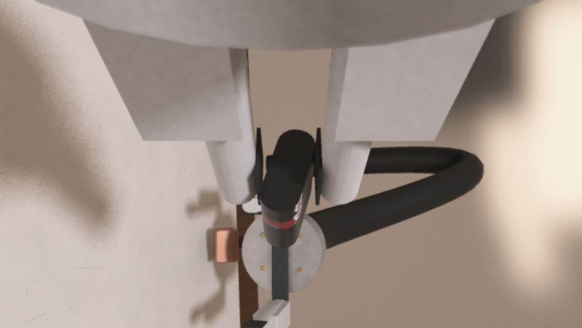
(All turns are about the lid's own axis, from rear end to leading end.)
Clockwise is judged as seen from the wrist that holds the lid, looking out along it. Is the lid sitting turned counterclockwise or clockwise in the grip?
Clockwise
